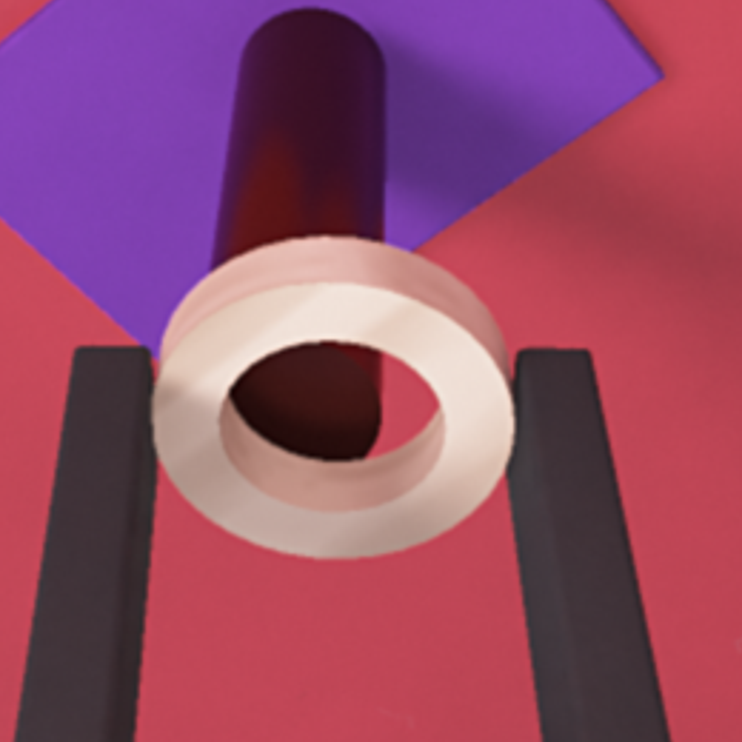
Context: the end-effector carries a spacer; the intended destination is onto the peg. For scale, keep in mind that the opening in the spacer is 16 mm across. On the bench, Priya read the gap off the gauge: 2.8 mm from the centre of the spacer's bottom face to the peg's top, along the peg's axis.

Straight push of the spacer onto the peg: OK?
Not yet. Swing the spacer's tail end 3° nearer to the camera, pivoting on its leading end. Shift the spacer 3.4 mm to the left and 5.6 mm further from the camera. Then guide it straight on.
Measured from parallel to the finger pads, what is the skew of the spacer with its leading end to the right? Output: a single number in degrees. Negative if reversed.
3
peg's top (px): (286, 415)
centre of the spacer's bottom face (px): (335, 380)
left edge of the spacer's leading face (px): (159, 367)
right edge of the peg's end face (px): (382, 421)
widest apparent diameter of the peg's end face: 192 px
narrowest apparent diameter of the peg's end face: 151 px
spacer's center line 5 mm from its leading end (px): (332, 425)
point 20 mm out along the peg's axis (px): (272, 596)
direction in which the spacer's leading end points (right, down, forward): [0.00, -0.67, 0.74]
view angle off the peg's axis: 38°
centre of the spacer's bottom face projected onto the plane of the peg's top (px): (336, 357)
